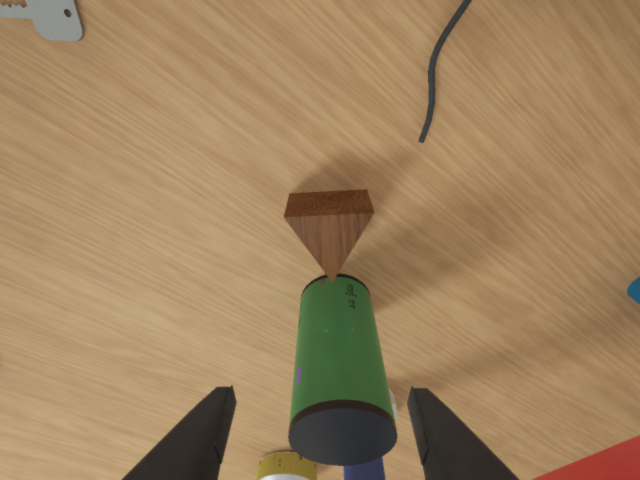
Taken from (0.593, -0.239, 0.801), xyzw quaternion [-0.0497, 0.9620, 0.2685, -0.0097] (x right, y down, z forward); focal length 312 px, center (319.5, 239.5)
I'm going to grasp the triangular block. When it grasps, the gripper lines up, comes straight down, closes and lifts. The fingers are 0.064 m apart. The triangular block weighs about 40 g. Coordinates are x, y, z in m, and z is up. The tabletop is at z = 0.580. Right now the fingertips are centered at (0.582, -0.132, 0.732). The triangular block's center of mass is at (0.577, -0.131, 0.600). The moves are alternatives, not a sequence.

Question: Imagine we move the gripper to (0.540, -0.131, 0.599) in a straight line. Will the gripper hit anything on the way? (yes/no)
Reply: yes

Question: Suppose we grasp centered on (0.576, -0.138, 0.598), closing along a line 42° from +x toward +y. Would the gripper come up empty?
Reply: No.

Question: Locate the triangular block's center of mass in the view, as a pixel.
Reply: (329, 225)
